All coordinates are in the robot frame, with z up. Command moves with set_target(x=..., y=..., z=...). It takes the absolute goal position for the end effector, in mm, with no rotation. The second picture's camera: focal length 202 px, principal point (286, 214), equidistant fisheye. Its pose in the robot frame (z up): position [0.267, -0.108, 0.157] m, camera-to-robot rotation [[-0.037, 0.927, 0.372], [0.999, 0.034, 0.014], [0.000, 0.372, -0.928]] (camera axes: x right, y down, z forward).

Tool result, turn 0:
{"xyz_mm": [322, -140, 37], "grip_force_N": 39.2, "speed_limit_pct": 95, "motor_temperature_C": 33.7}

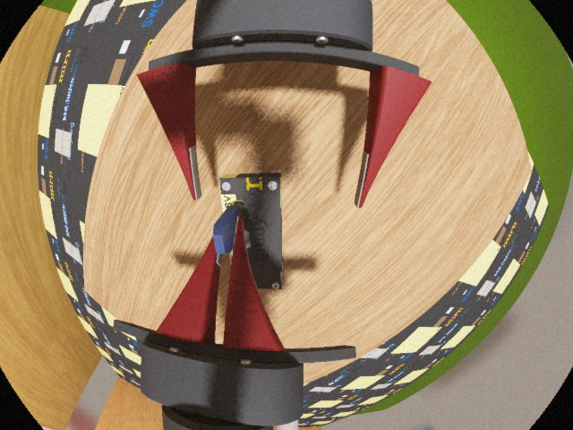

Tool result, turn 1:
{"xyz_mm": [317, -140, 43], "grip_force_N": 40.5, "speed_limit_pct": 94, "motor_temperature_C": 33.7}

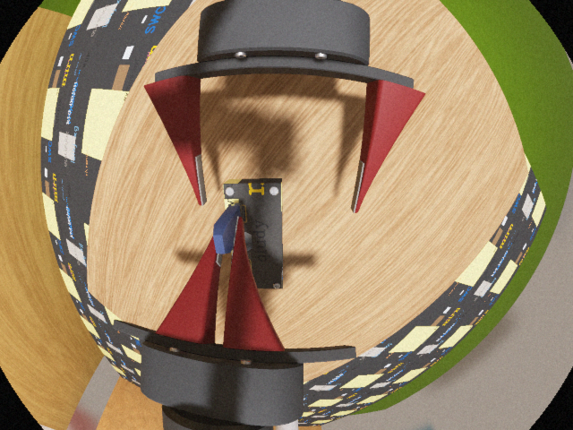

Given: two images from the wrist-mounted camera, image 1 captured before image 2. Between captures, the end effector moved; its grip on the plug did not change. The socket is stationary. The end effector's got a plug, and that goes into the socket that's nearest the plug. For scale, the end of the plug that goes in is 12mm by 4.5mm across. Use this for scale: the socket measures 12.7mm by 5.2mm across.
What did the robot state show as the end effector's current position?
[317, -140, 43]

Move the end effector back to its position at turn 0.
set_target(x=322, y=-140, z=37)

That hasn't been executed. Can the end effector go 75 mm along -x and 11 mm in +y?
set_target(x=242, y=-129, z=43)
